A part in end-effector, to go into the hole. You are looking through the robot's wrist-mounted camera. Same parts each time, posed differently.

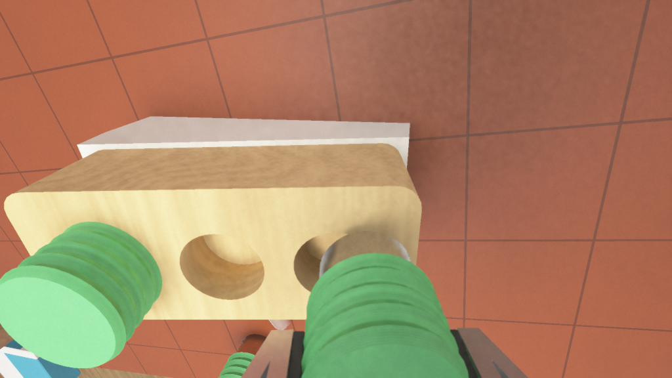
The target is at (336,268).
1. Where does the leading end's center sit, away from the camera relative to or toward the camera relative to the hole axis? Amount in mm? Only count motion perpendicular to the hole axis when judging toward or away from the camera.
3.6 mm toward
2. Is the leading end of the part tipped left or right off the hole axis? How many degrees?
2 deg left
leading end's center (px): (364,267)
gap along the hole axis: 3.9 mm

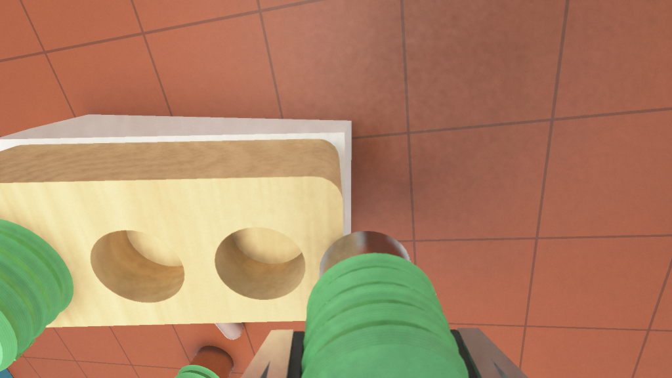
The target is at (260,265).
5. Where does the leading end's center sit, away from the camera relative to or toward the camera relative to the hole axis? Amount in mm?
2.9 mm toward
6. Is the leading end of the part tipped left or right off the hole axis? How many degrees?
0 deg
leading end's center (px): (364,267)
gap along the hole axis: 1.5 mm

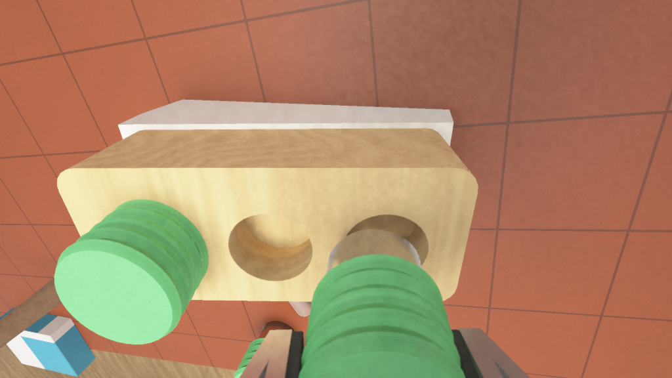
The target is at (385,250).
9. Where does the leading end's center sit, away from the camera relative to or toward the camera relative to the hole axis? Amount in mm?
1.2 mm toward
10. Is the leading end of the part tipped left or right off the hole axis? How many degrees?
2 deg right
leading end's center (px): (373,264)
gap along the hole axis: 6.7 mm

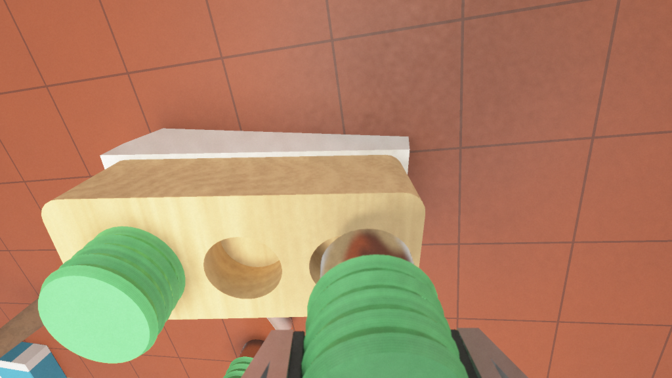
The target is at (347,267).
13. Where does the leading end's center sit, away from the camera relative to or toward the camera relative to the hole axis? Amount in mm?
10.6 mm toward
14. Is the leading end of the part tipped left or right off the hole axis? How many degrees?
1 deg right
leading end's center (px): (366,263)
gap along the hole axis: 12.3 mm

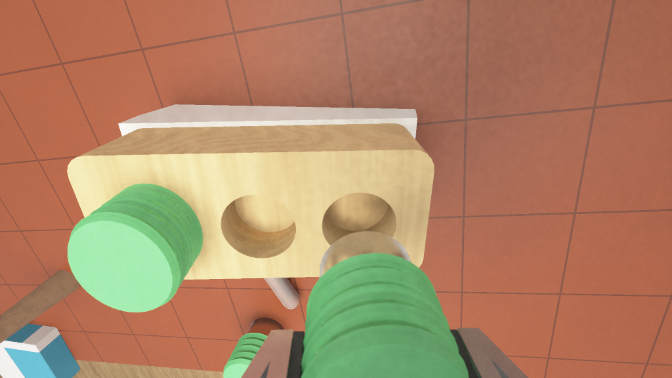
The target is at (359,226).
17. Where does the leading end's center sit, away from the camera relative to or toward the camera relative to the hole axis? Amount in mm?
0.1 mm toward
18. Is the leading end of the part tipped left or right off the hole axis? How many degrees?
0 deg
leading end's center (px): (364,267)
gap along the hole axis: 21.5 mm
